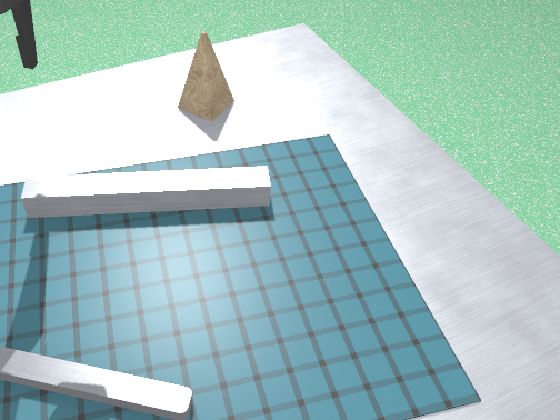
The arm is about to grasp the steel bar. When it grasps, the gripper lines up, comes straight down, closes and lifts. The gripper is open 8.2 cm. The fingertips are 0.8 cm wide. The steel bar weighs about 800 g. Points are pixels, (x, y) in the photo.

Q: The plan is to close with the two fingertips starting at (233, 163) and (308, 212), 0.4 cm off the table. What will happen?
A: It slips out as the fingers close.
